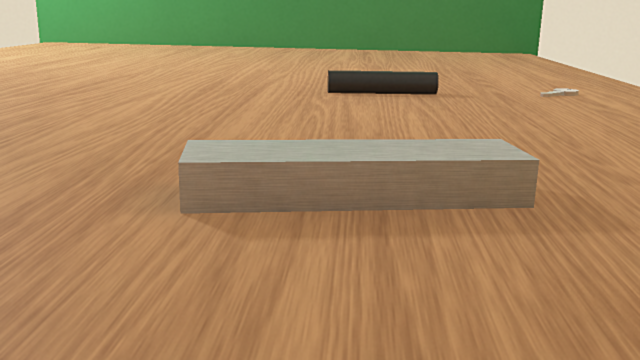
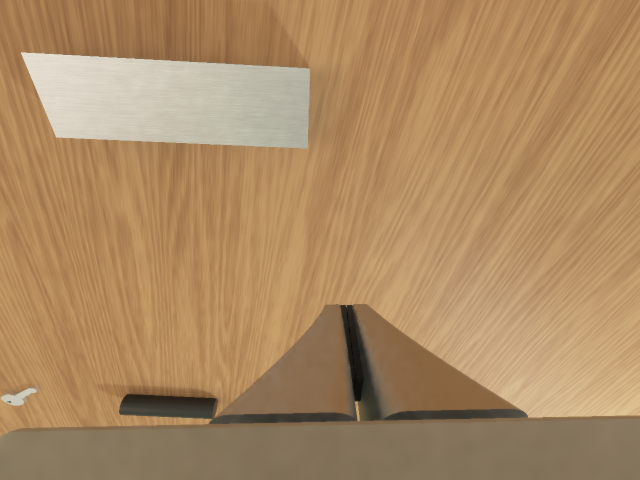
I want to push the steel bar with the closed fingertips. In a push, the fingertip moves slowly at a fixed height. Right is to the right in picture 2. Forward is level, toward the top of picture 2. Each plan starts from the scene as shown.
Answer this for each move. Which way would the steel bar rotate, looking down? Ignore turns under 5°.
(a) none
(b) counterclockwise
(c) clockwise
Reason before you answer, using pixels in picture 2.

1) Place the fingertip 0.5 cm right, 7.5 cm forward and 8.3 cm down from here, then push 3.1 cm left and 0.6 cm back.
Center of mass: (183, 102)
Path: (347, 67) to (282, 81)
The line of the push goes through the center of mass.
That leaves almost no lever to turn it.
Answer: a

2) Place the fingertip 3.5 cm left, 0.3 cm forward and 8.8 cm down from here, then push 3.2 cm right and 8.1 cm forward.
Center of mass: (183, 102)
Path: (275, 204) to (329, 44)
Looking along the push, its line passes 5.8 cm right of the center of mass.
Pushing on the right turns it counterclockwise.
Answer: b

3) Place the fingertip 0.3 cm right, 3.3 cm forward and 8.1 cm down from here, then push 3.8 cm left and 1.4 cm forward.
Center of mass: (183, 102)
Path: (339, 159) to (266, 132)
Looking along the push, its line passes 0.1 cm right of the center of mass.
That leaves almost no lever to turn it.
Answer: a

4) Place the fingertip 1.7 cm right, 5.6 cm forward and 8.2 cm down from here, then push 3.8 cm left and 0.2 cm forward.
Center of mass: (183, 102)
Path: (369, 111) to (294, 107)
Looking along the push, its line passes 0.1 cm right of the center of mass.
That leaves almost no lever to turn it.
Answer: a
